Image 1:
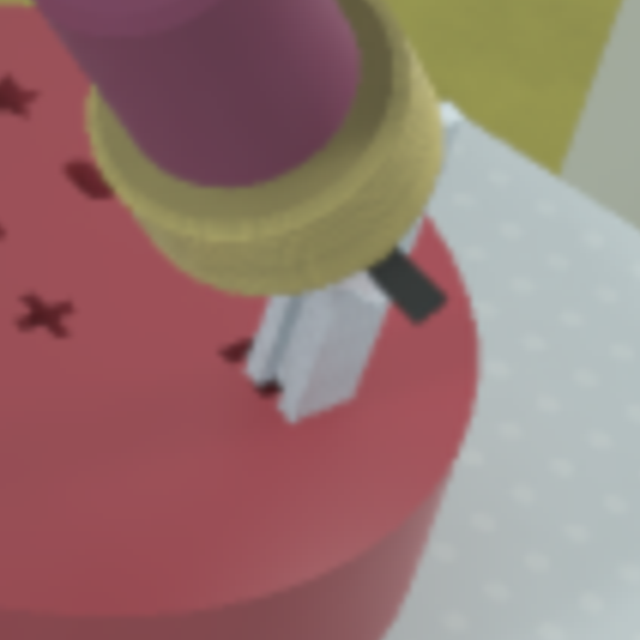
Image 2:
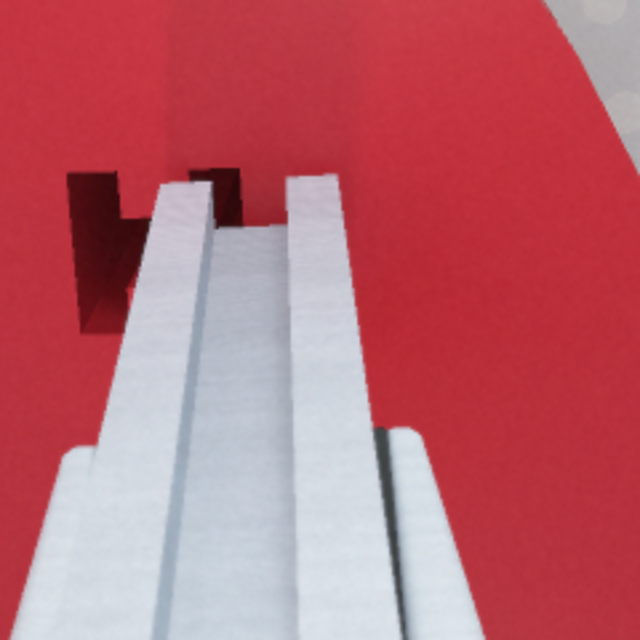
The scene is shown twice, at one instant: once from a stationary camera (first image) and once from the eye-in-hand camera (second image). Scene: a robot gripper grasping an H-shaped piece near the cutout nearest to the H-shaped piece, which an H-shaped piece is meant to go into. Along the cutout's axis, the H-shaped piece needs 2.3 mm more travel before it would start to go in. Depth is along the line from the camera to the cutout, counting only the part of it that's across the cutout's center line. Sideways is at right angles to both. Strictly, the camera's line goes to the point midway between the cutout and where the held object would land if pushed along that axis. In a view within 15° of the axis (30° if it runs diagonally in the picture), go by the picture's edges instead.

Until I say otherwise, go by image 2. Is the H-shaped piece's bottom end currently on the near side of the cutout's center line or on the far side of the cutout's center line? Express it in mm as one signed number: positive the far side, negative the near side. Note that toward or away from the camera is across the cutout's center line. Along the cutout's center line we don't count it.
-3.4
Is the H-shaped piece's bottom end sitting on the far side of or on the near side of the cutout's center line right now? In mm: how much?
near side, 3.4 mm
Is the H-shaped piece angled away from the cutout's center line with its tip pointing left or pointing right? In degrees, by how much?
left, 5°
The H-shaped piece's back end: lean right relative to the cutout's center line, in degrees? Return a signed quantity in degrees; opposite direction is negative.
5
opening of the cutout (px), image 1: [270, 362]
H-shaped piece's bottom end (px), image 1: [298, 383]
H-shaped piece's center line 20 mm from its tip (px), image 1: [319, 326]
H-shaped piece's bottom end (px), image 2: [253, 261]
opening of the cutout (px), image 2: [158, 252]
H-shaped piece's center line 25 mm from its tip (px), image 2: [249, 374]
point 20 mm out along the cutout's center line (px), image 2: [123, 332]
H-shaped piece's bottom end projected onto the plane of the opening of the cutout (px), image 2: [255, 253]
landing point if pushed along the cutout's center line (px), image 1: [296, 390]
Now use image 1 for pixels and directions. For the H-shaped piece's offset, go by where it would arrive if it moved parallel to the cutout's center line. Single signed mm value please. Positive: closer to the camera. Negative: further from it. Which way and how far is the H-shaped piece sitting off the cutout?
6.6
